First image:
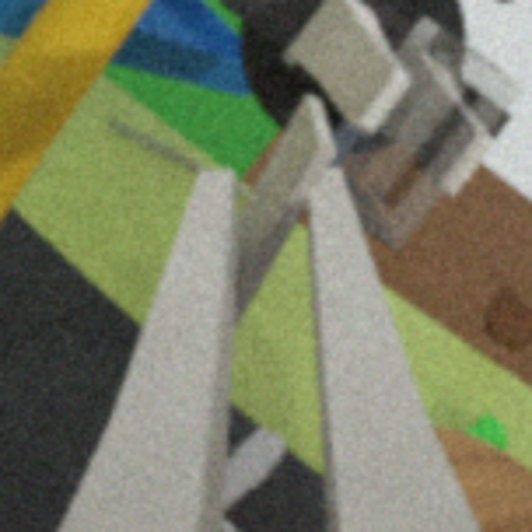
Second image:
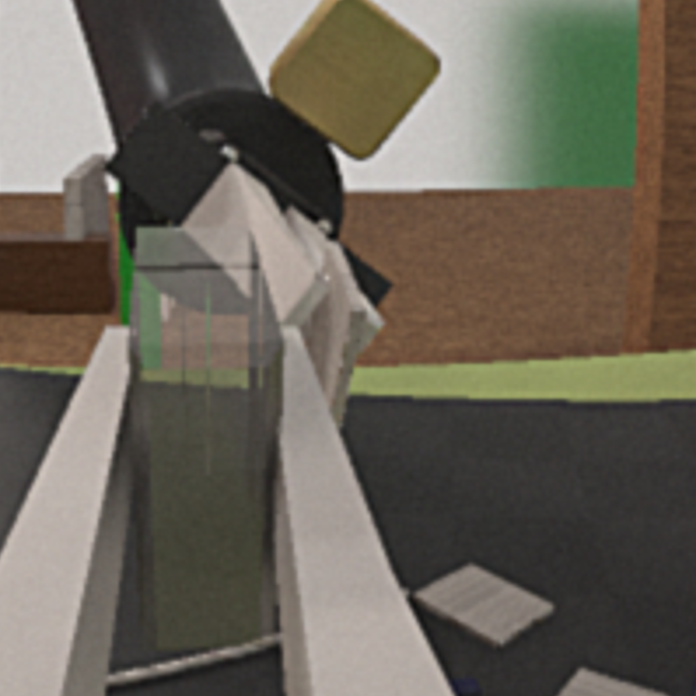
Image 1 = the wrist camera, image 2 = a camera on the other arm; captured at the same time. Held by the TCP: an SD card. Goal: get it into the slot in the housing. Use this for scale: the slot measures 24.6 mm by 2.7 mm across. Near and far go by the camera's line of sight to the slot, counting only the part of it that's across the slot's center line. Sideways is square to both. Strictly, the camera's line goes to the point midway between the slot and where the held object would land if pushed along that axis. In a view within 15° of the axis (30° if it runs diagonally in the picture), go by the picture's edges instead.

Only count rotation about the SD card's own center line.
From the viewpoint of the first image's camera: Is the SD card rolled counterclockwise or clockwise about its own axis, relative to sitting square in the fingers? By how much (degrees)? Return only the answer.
clockwise, 29.7 deg
